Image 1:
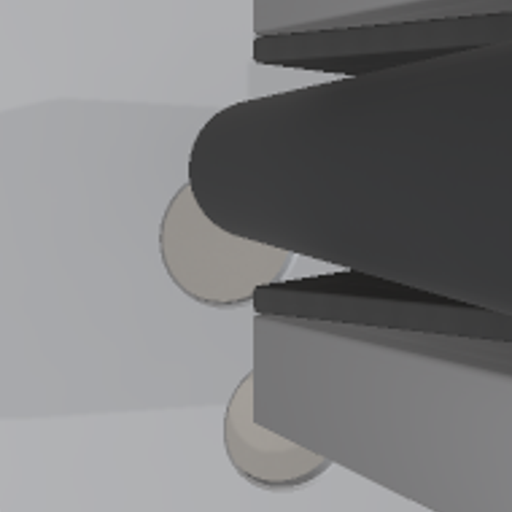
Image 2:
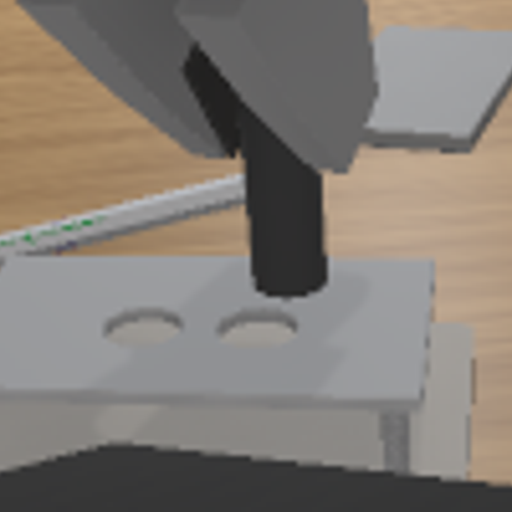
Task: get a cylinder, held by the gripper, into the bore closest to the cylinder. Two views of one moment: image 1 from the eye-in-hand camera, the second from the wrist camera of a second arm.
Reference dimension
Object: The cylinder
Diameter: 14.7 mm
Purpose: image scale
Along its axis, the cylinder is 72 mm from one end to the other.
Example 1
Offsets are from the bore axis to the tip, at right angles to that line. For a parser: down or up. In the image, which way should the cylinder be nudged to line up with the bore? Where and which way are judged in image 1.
down
